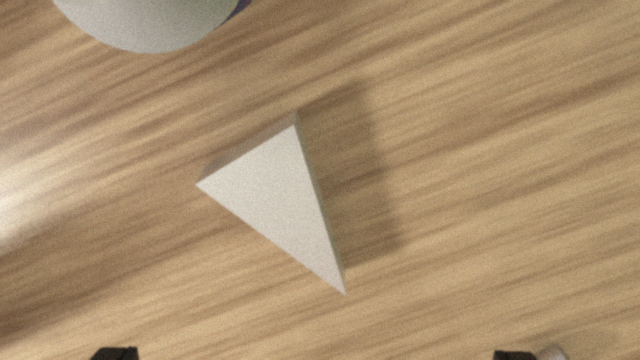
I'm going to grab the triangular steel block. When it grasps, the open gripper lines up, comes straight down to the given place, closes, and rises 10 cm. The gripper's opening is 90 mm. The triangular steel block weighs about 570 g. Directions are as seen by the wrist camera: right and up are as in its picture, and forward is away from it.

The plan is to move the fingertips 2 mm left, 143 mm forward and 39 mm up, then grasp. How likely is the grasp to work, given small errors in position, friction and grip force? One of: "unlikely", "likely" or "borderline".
unlikely

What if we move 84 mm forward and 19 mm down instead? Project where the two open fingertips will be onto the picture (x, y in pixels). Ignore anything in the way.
(210, 332) and (424, 334)

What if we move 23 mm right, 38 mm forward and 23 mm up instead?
(250, 246) and (522, 249)
